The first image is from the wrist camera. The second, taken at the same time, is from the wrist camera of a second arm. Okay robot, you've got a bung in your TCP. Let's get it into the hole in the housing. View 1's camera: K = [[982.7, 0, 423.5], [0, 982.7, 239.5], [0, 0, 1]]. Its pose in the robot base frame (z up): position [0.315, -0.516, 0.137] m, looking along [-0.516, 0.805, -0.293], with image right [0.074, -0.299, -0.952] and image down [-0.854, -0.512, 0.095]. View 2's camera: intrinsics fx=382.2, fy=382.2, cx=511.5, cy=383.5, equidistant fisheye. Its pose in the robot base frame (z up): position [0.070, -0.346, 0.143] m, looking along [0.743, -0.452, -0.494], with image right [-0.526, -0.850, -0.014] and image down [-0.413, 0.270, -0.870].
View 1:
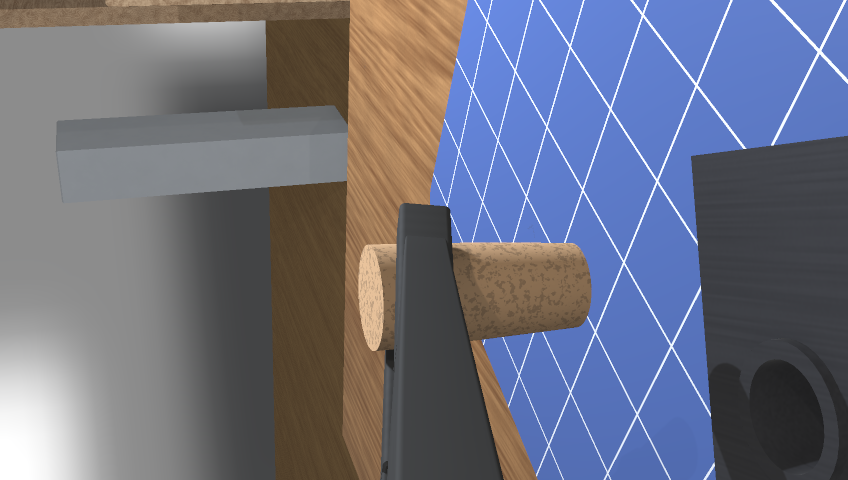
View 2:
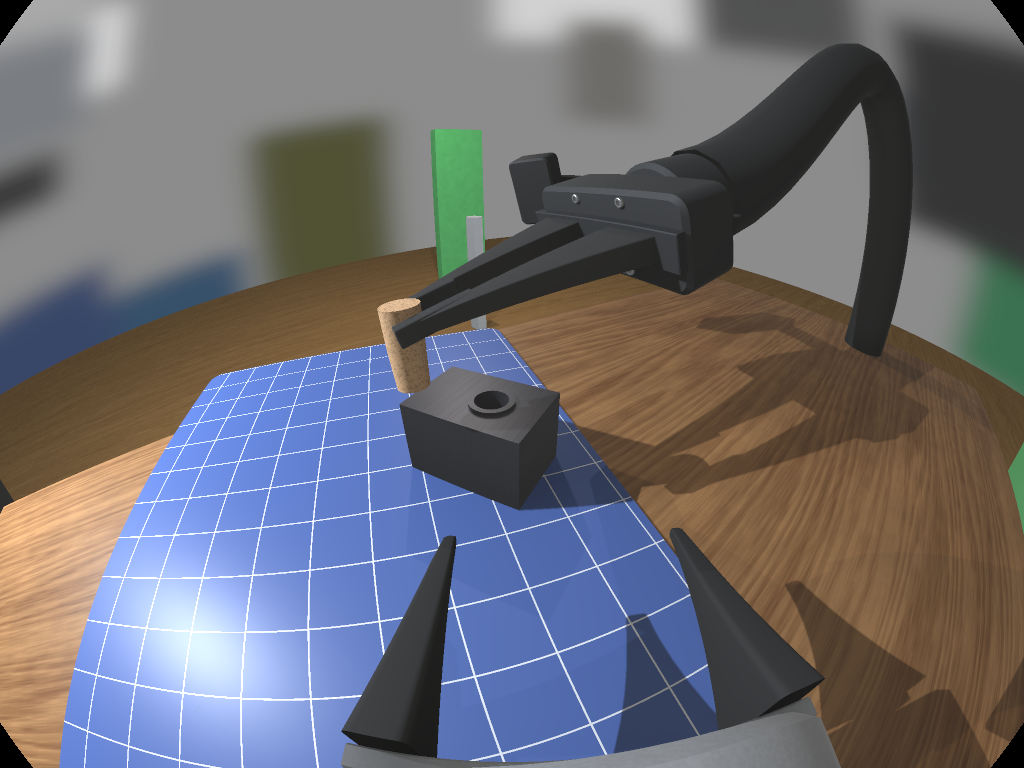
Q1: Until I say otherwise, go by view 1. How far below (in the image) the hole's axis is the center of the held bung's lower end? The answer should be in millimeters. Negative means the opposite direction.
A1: -27
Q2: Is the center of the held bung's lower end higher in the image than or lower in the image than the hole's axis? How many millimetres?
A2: Higher, 27 mm
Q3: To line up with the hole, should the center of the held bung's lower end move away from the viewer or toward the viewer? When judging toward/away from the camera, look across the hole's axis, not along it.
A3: Toward
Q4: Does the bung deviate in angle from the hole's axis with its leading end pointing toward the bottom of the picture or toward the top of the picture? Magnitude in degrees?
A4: Down, 3°
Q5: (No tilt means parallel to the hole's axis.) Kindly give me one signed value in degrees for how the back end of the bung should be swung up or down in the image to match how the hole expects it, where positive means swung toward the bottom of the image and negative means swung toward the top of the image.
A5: +3°
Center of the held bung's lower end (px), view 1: [572, 285]
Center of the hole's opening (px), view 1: [784, 416]
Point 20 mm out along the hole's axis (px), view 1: [673, 436]
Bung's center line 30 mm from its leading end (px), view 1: [413, 295]
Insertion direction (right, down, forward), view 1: [0.95, -0.09, 0.29]
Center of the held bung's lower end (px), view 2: [413, 384]
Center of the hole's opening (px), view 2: [491, 399]
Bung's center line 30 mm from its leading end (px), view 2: [401, 322]
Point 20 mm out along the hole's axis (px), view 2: [489, 364]
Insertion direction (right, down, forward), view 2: [0.01, 0.87, 0.49]
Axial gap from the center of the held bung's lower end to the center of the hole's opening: 20 mm
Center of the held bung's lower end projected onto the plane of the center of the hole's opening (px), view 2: [419, 420]
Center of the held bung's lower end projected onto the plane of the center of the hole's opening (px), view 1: [667, 273]
